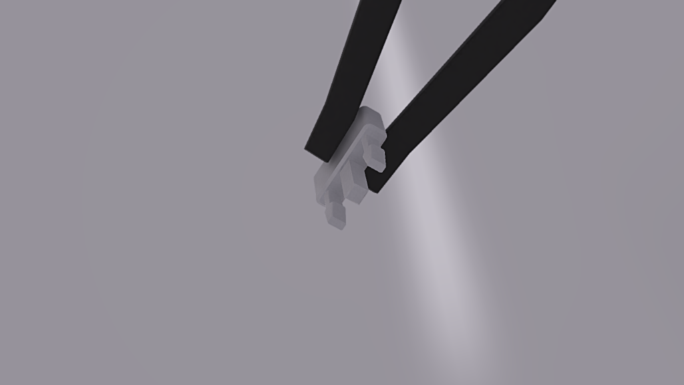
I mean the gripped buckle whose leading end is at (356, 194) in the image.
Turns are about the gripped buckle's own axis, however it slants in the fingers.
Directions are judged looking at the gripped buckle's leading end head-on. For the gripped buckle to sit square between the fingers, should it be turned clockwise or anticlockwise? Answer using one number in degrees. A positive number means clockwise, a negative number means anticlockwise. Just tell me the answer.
0

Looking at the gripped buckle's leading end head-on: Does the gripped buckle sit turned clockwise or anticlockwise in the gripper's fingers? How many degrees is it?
0°
